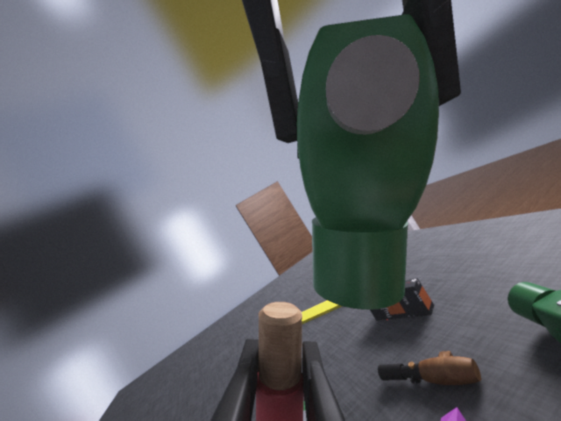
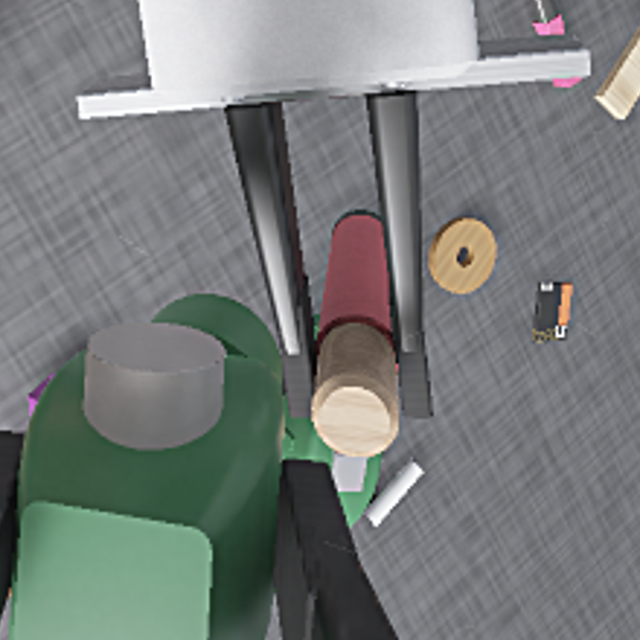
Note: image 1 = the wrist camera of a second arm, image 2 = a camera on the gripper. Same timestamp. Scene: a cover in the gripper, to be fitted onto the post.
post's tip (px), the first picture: (280, 309)
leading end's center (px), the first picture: (356, 286)
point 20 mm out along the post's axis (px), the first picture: (280, 263)
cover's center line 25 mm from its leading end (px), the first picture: (357, 212)
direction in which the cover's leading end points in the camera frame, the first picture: [0.04, 0.98, 0.18]
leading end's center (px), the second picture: (209, 367)
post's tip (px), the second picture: (354, 420)
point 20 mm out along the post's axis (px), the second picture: (352, 473)
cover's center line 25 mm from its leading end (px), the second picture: (187, 421)
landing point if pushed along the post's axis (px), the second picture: (224, 328)
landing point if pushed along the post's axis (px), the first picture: (354, 339)
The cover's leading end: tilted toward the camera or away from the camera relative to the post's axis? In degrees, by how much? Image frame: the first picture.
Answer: 5 degrees away
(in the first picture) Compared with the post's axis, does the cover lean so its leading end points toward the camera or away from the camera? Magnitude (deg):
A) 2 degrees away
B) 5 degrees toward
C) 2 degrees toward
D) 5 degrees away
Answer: D
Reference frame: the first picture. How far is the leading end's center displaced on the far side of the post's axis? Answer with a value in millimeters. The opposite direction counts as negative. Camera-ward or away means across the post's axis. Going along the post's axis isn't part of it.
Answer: -17
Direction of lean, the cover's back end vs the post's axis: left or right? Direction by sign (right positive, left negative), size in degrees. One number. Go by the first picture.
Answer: -2
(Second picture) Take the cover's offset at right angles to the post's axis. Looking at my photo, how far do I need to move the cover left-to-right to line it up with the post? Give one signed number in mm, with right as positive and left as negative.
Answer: +31 mm
